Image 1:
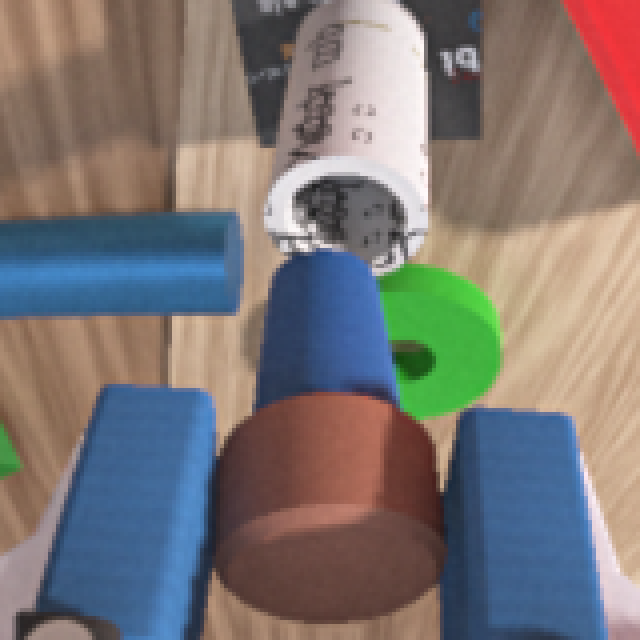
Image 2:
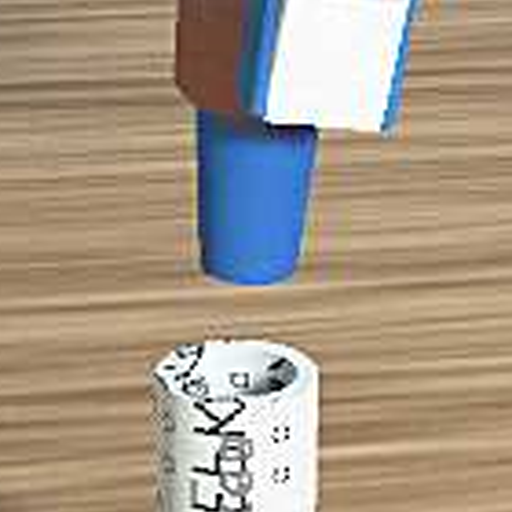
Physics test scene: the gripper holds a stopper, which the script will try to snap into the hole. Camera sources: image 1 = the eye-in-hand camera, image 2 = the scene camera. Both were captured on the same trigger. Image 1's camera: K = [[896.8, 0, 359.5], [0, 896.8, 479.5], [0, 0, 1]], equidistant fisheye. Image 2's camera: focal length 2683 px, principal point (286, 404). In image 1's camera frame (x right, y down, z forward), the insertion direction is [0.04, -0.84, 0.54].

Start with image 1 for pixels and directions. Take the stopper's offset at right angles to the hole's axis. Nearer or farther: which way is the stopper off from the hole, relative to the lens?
Nearer

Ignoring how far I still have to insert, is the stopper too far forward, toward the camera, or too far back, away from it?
It's too far forward.

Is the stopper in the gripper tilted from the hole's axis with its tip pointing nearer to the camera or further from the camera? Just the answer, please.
Further

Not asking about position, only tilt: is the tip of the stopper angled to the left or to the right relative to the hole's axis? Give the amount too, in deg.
5° left
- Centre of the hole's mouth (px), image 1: (345, 220)
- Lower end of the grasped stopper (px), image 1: (323, 289)
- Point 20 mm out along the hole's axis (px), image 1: (335, 355)
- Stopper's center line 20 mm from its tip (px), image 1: (327, 447)
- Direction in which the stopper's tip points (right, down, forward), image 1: [-0.04, -0.82, 0.57]
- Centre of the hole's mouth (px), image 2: (237, 372)
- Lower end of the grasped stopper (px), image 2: (248, 263)
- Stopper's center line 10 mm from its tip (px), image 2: (253, 181)
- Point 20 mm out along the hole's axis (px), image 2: (238, 206)
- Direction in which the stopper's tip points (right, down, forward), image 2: [-0.07, 0.87, 0.49]
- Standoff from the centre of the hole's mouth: 1.2 cm
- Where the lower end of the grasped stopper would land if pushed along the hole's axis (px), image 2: (247, 365)
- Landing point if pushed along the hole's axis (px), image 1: (330, 210)
